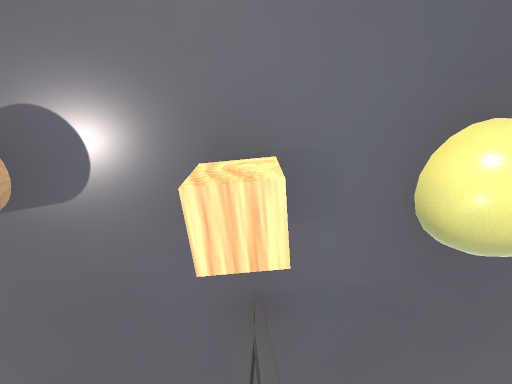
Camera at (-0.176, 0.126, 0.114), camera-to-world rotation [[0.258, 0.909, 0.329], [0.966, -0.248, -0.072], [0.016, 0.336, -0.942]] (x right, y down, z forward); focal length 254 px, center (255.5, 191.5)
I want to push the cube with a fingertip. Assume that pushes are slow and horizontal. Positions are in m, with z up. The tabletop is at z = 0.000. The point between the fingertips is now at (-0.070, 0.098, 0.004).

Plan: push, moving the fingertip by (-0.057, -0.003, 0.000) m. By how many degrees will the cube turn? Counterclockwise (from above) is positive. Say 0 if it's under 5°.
-20
